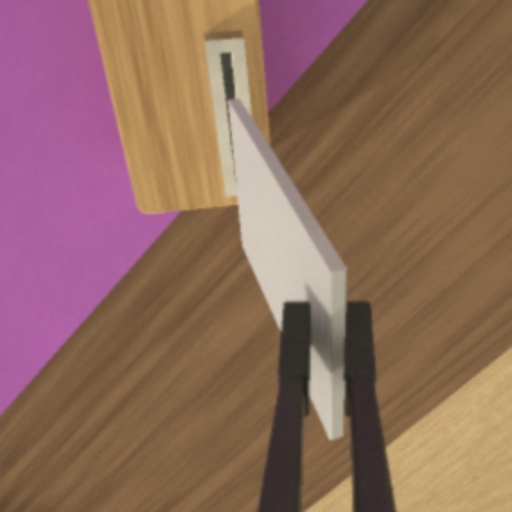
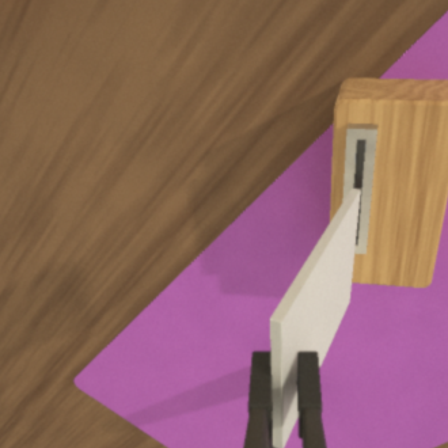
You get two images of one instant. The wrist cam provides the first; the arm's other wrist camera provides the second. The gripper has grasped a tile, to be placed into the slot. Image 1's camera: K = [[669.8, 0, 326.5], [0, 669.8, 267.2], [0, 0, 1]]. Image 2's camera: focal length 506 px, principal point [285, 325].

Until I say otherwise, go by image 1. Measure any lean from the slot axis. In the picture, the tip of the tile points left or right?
left

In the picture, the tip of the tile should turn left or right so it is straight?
right

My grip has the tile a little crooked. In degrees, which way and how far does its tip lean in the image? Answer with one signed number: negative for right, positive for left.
11°

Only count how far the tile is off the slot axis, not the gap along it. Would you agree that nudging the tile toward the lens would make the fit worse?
Yes
